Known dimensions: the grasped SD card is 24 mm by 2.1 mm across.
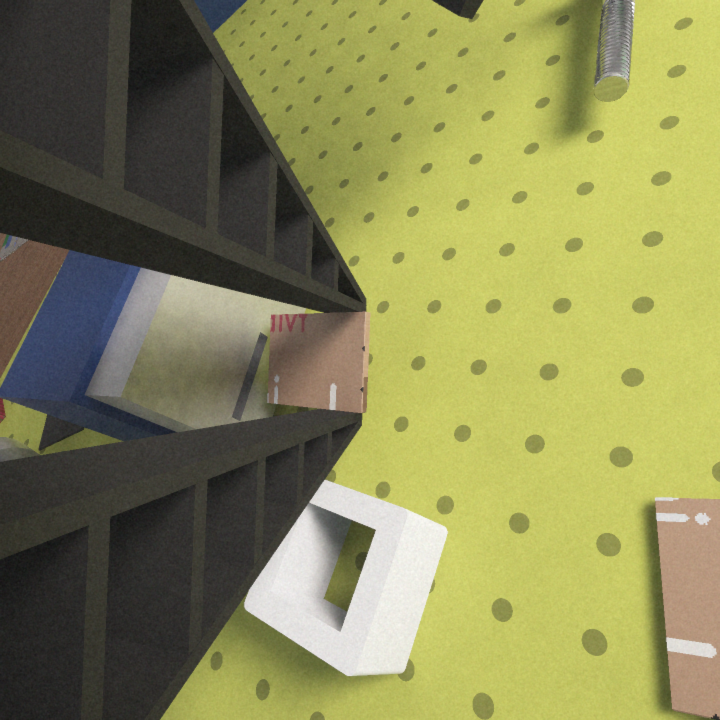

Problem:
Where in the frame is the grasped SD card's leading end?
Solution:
(271, 358)
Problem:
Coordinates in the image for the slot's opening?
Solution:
(250, 375)
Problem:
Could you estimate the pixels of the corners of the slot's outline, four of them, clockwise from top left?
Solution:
(260, 331), (267, 336), (240, 421), (231, 417)
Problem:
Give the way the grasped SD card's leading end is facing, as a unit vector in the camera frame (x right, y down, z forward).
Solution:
[-0.81, -0.03, 0.59]
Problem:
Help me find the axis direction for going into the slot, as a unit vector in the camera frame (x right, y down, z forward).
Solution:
[-0.82, 0.01, 0.58]
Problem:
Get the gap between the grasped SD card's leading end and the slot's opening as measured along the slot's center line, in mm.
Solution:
4.3
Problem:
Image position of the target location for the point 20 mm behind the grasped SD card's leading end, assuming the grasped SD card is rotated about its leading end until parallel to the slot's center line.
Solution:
(328, 357)
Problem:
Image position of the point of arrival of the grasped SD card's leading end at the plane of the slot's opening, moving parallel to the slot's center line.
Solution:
(260, 358)
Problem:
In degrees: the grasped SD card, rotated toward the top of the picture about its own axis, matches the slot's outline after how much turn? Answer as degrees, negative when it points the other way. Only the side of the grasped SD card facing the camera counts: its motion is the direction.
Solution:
23
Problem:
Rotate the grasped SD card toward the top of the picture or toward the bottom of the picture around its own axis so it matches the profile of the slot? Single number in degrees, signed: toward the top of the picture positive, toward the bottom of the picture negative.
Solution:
23
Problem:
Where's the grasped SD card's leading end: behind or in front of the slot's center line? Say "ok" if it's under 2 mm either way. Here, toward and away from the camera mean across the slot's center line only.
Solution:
behind
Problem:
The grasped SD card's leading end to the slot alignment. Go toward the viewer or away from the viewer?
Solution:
toward
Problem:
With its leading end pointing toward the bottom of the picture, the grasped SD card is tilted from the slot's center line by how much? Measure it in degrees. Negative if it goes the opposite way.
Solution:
-2
